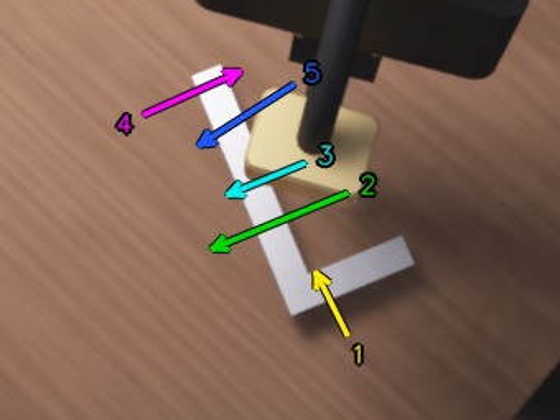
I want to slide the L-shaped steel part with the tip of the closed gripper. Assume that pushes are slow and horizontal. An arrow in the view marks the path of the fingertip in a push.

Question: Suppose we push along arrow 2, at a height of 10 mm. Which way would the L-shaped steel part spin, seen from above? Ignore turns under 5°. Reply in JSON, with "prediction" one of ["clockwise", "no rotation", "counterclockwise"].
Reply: {"prediction": "clockwise"}
